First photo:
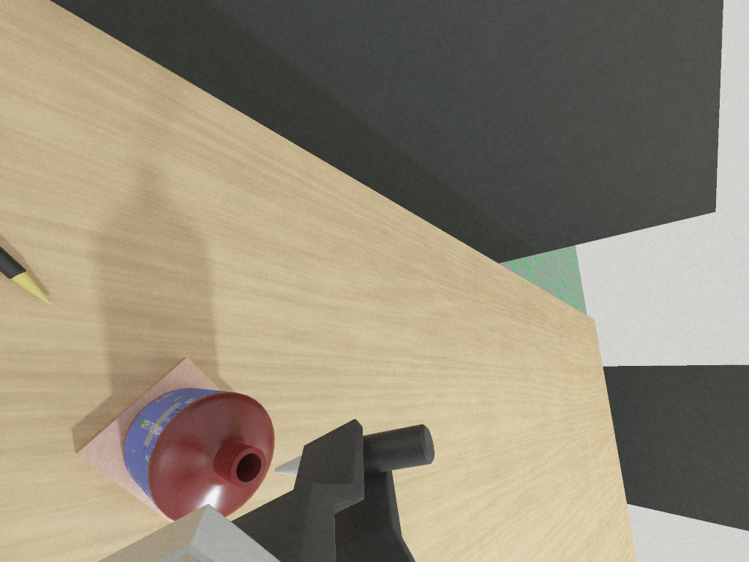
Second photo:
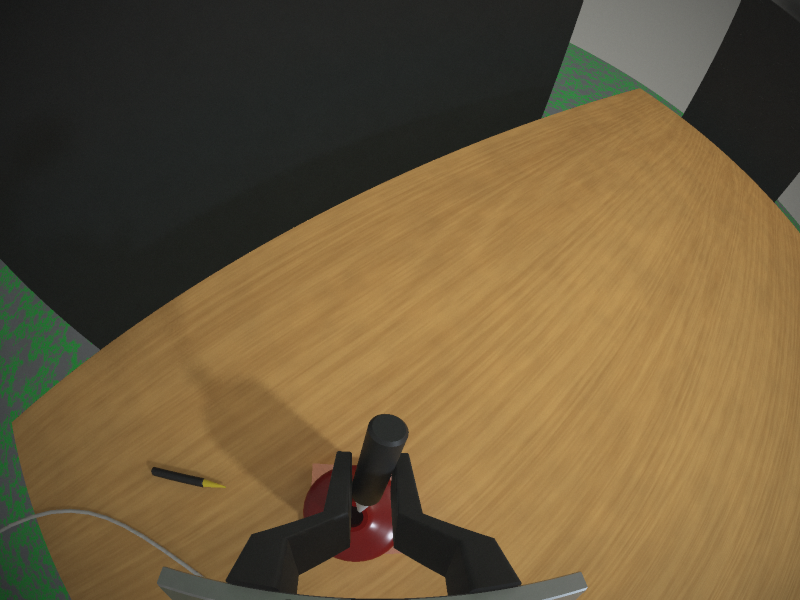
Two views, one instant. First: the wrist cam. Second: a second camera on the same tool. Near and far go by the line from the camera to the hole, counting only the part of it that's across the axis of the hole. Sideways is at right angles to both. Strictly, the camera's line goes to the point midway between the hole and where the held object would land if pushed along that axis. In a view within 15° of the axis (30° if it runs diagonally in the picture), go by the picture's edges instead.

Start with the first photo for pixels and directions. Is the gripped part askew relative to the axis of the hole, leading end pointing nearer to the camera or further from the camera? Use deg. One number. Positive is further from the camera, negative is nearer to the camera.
-15

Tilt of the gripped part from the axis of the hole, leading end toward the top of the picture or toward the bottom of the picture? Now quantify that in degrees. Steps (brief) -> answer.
Leading end at [276, 470]
50 mm back along its center line: [404, 447]
If it were straight, that would be at [372, 510]
The difference has a component of 74.8 px toward the top of the picture
At about 3.92 px/mm, that's 74.8 / 3.92 = 19.1 mm
Its back end leans asin(19.1 / 50) = 22° that way, so its leading end points toward the bottom of the picture
Answer: Down, 22°

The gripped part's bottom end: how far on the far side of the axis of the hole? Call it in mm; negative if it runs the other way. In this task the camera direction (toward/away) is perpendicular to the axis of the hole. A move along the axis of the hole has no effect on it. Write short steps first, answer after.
Leading end at [276, 470], hole at [249, 467]
Gap along the axis ≈ 11.5 mm
Pushed straight in, it lands at [261, 464]
Its miss has a component of 9.5 px further from the camera
Scale that way ≈ 2.28 px/mm
Offset = 9.5 / 2.28 = 4.2 mm
Answer: 4.2
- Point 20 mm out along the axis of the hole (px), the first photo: [275, 479]
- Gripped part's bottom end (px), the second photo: [359, 510]
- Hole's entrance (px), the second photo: [352, 516]
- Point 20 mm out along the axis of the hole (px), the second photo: [350, 519]
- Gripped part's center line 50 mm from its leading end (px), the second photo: [383, 444]
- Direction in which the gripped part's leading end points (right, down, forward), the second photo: [-0.22, 0.82, 0.52]
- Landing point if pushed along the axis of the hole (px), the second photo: [360, 509]
